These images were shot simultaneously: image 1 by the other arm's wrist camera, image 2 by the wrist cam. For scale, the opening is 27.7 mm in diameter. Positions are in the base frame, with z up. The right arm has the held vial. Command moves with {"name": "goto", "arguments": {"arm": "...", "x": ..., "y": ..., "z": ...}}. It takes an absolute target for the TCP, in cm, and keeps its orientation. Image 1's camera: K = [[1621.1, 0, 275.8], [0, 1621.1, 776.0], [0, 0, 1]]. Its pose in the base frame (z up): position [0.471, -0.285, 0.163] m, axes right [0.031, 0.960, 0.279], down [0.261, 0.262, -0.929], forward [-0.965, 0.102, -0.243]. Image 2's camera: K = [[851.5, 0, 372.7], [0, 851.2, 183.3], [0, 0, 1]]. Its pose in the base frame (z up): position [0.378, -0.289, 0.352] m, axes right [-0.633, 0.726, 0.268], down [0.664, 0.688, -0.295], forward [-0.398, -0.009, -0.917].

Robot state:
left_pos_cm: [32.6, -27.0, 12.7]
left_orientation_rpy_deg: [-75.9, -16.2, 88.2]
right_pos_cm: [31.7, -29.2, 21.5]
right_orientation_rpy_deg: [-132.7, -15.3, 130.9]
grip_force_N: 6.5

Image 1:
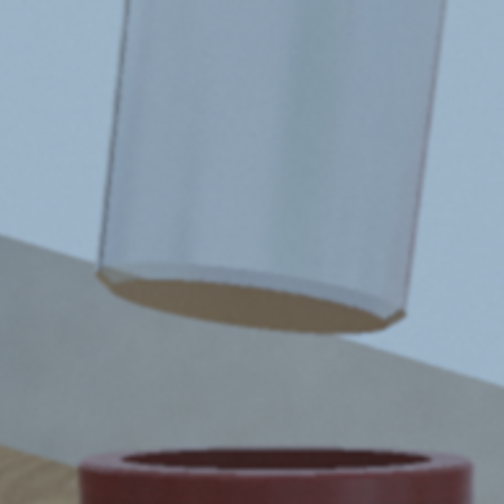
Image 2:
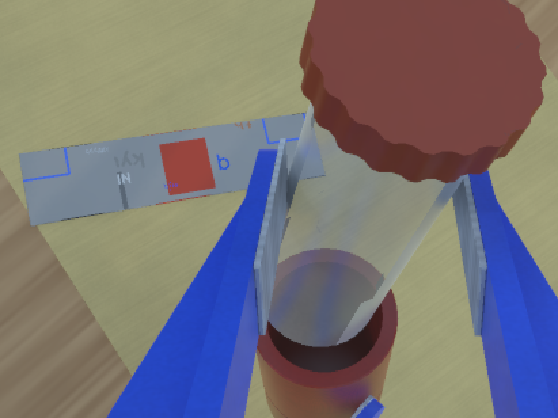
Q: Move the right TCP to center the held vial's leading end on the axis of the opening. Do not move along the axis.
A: {"name": "goto", "arguments": {"arm": "right", "x": 31.7, "y": -29.0, "z": 21.6}}
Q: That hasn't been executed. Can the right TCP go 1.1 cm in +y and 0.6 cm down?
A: {"name": "goto", "arguments": {"arm": "right", "x": 31.7, "y": -28.1, "z": 20.9}}
